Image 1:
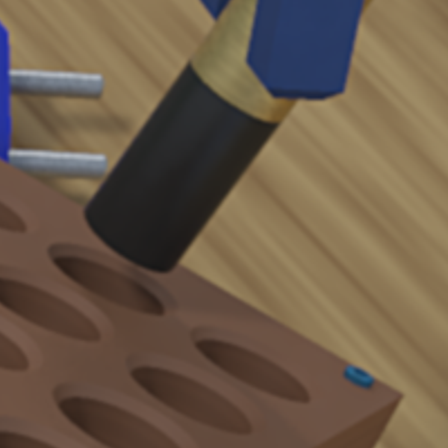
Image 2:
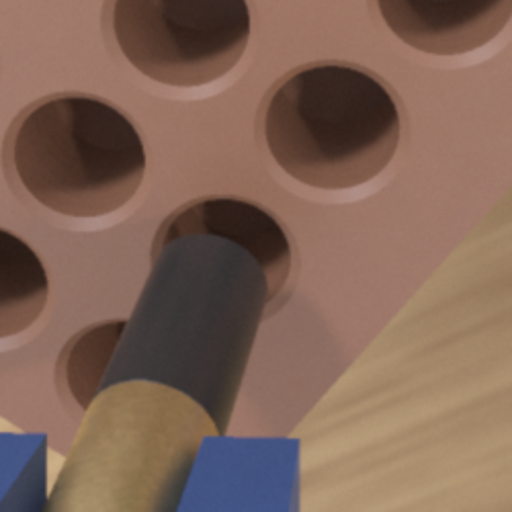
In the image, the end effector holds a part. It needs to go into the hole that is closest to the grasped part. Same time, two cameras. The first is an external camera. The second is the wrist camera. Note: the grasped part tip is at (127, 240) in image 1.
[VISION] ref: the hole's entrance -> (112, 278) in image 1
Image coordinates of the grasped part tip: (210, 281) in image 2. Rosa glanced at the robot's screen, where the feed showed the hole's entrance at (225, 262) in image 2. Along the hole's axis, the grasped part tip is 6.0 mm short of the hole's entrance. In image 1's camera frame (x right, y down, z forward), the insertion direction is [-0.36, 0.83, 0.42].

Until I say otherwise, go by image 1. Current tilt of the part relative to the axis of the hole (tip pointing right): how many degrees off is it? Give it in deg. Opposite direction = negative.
-9
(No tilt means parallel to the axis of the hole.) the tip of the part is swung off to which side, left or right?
left
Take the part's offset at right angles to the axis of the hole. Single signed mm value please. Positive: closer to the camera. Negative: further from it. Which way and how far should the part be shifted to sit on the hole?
-1
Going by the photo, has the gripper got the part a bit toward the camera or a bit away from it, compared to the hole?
A bit toward the camera, 1 mm.
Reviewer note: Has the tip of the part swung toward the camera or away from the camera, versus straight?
The tip has swung 4° away from the camera.
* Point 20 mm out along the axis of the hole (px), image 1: (179, 146)
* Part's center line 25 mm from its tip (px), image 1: (237, 88)
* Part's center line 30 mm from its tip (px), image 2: (138, 473)
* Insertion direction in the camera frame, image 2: [0.06, -0.29, 0.96]
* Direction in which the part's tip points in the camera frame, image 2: [0.17, -0.40, 0.90]
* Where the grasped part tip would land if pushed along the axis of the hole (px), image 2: (216, 255)
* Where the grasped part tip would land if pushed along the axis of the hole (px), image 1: (107, 279)
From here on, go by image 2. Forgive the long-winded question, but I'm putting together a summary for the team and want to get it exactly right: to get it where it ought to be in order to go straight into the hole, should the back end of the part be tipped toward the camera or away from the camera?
Toward
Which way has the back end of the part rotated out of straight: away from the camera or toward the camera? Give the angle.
Away from the camera, 8°
